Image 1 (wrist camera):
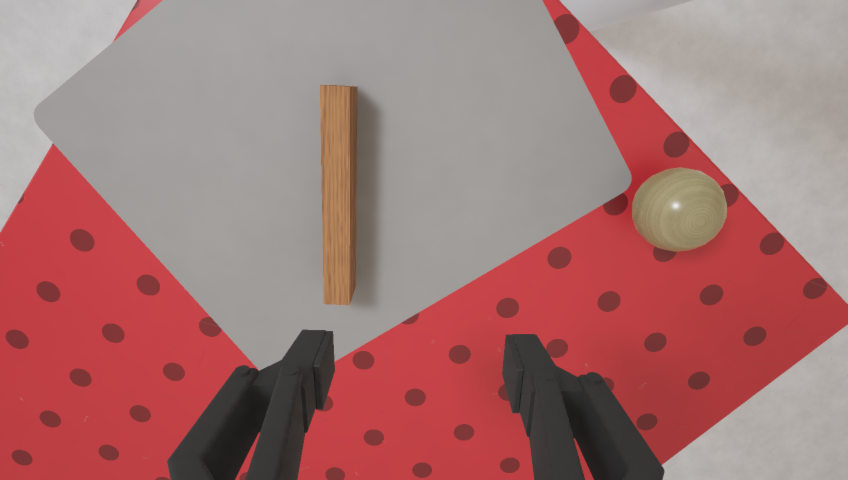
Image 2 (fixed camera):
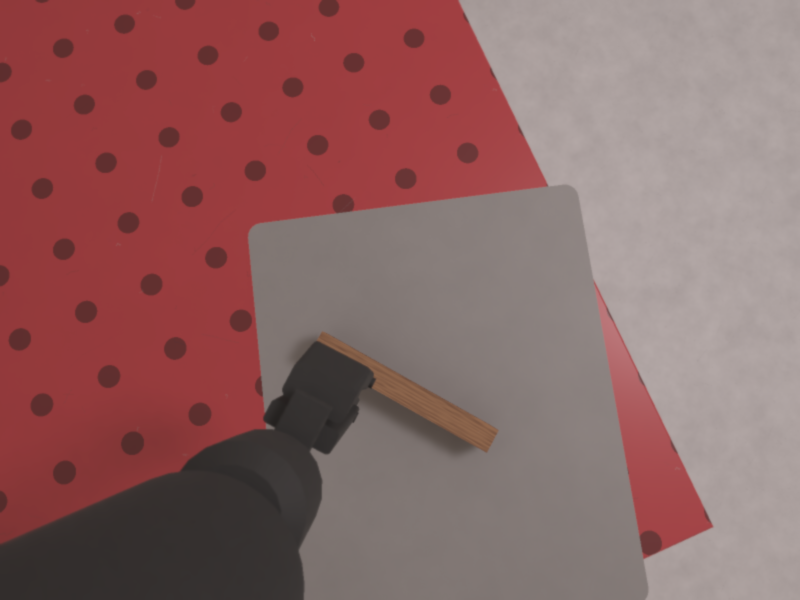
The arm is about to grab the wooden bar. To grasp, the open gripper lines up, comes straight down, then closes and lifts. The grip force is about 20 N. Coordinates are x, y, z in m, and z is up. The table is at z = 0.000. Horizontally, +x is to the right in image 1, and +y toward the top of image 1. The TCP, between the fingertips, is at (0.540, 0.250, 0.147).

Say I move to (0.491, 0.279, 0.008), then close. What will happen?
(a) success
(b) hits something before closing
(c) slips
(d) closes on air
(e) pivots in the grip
a

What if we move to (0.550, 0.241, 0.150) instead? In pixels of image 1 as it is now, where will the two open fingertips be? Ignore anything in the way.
(357, 374) and (526, 378)

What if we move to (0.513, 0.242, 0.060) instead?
(315, 278) and (429, 280)

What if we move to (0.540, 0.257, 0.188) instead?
(307, 409) and (527, 413)

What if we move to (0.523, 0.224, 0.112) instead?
(313, 358) and (450, 361)
